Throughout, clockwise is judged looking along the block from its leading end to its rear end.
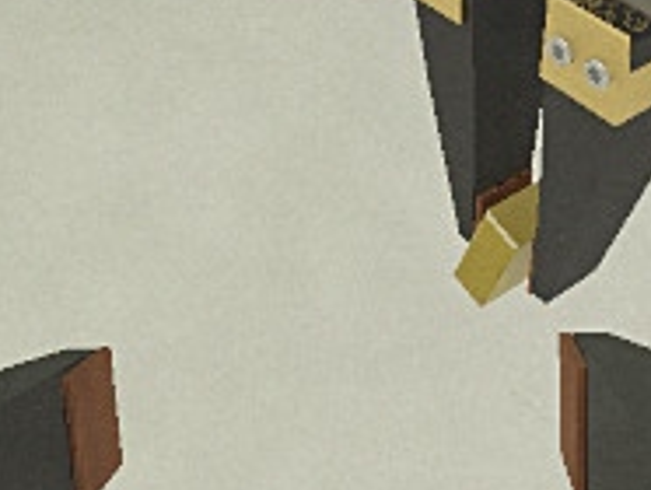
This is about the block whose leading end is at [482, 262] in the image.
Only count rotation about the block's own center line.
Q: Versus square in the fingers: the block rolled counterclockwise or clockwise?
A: Clockwise

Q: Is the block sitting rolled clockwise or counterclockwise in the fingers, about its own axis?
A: Clockwise
